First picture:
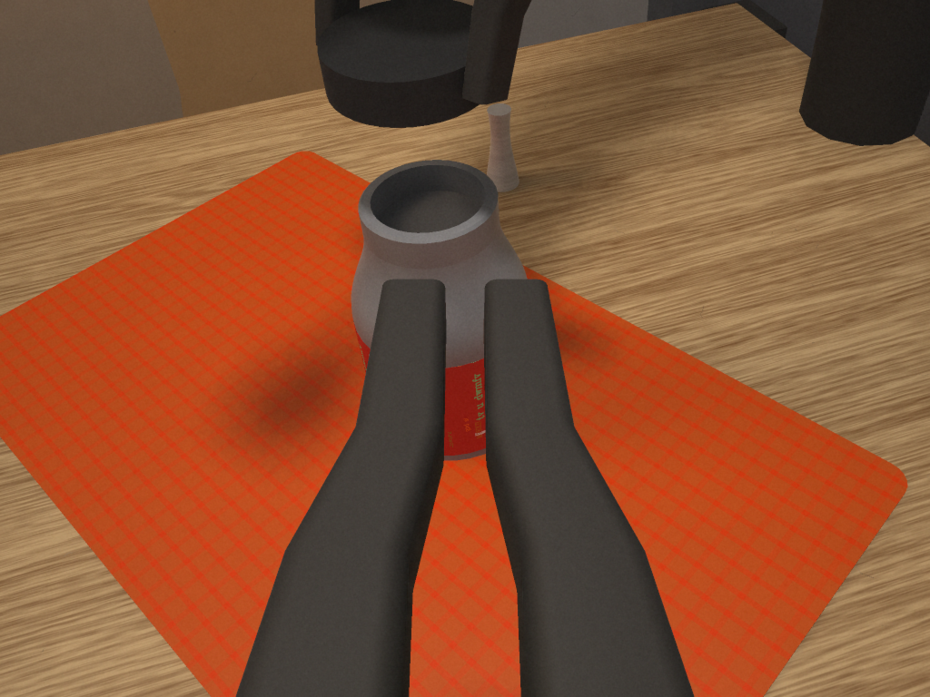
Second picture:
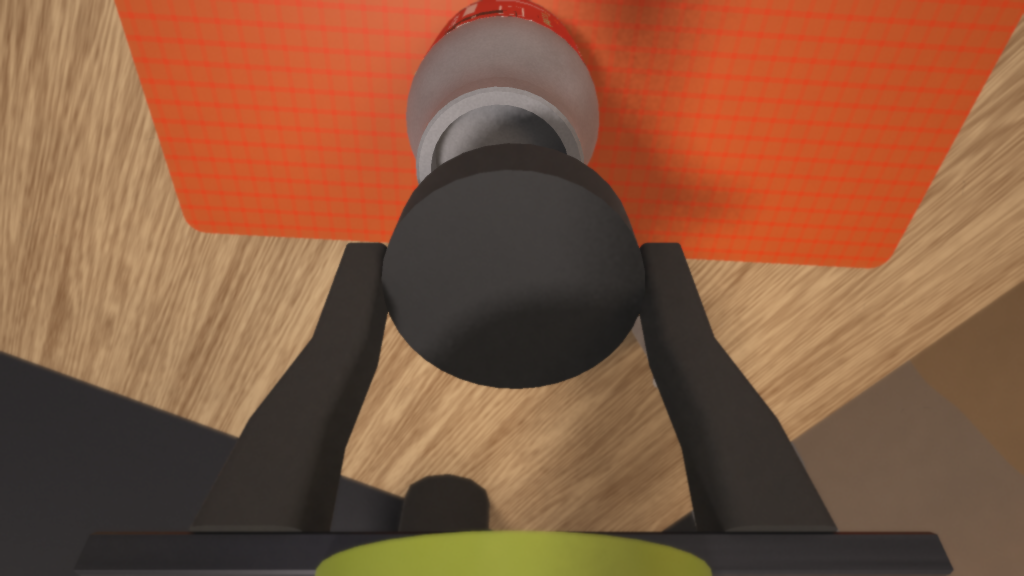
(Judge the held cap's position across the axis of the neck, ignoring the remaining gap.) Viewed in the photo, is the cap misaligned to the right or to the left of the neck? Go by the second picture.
Right
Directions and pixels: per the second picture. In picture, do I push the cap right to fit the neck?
No
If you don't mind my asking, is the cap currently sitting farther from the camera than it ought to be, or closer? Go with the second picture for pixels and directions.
farther
